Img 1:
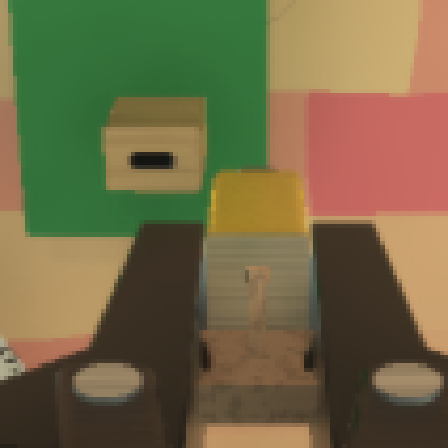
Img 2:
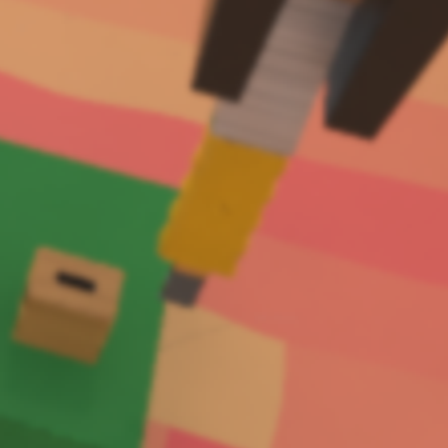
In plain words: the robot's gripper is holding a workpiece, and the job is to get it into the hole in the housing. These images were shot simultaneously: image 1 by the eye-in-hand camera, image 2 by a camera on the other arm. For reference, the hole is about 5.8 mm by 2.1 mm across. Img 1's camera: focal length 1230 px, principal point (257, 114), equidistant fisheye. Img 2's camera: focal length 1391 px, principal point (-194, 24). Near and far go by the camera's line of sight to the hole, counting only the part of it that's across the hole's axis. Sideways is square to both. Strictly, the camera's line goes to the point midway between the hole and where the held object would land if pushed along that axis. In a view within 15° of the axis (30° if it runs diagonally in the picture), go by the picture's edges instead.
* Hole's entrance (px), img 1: (152, 160)
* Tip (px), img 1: (257, 172)
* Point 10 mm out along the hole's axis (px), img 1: (144, 191)
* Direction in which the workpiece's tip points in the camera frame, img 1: [0.00, -0.22, 0.98]
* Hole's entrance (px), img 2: (76, 281)
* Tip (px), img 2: (176, 301)
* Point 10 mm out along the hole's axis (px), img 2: (90, 243)
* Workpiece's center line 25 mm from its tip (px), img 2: (230, 180)
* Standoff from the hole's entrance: 0.003 m
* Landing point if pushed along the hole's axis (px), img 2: (171, 312)
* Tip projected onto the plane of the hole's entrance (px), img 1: (258, 164)
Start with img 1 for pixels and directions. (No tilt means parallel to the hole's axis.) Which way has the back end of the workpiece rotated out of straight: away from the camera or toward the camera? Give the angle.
Toward the camera, 8°
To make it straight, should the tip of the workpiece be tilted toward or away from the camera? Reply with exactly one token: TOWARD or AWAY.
TOWARD
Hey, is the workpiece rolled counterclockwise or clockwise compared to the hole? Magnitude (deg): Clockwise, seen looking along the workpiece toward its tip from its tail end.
Can't tell exactly from this view: probably between 5 degrees clockwise and 24 degrees counterclockwise. I'd look again from closer, or from another side.
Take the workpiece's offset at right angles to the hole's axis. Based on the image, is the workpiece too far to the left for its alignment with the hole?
No
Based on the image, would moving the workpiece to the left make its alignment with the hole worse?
No
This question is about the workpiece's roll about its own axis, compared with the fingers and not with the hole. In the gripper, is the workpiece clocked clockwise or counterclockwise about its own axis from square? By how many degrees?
Can't tell exactly from this view: probably between 7 degrees clockwise and 22 degrees counterclockwise. A closer look or another angle would help.
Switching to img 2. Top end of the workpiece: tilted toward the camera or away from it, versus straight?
Away
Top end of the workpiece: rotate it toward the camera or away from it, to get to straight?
Toward
